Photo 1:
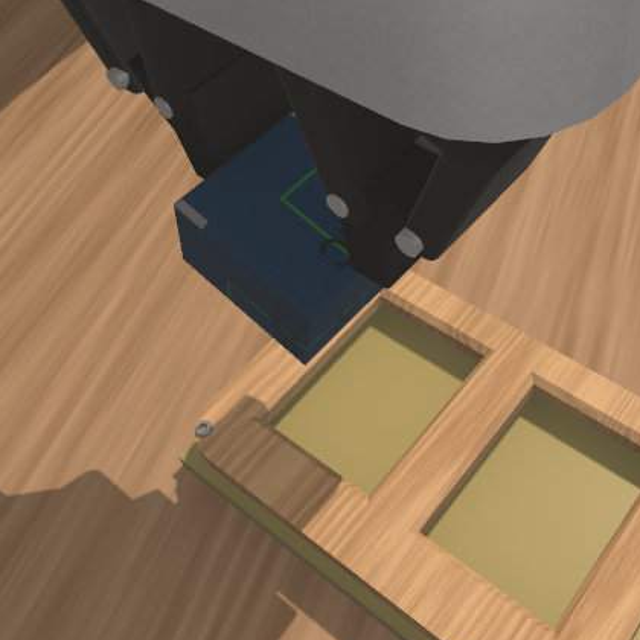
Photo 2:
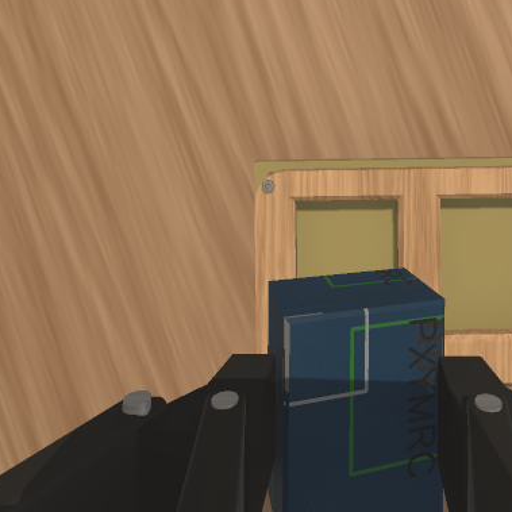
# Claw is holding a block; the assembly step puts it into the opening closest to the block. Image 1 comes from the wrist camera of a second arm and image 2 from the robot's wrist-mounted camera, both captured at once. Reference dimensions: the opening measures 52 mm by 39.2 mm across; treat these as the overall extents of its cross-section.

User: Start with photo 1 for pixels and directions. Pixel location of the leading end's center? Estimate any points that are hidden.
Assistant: [321, 242]
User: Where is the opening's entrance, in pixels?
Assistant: [373, 383]
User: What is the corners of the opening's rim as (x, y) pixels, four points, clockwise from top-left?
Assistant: [379, 291], [484, 352], [367, 492], [259, 415]
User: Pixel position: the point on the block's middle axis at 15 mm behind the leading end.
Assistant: [325, 206]
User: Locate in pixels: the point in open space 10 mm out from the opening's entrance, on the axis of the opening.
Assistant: [369, 363]
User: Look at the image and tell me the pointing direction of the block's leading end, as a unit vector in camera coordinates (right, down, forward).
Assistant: [-0.16, 0.47, 0.87]
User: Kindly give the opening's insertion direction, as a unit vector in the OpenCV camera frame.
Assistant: [0.09, 0.64, 0.76]
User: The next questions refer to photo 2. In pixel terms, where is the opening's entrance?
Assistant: [346, 269]
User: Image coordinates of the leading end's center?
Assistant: [337, 368]
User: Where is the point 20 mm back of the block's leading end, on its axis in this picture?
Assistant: [362, 414]
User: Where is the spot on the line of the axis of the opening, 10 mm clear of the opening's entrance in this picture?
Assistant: [346, 278]
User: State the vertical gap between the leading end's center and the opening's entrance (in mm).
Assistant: 63.5 mm
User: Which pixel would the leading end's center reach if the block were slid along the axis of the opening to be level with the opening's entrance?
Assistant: [344, 280]
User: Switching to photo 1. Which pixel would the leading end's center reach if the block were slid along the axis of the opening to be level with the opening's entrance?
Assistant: [362, 392]
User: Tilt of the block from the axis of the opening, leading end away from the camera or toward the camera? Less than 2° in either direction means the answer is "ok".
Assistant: Away
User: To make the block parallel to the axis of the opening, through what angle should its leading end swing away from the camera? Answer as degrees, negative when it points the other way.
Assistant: -15
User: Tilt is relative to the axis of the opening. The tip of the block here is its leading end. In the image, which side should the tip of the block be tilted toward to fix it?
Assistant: Right
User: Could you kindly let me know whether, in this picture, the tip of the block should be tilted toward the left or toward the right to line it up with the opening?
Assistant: The tip should be tilted toward the right.
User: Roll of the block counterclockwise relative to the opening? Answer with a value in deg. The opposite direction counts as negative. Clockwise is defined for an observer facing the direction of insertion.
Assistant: -1
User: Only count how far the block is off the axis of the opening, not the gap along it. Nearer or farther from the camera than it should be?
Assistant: nearer
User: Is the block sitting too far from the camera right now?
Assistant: No
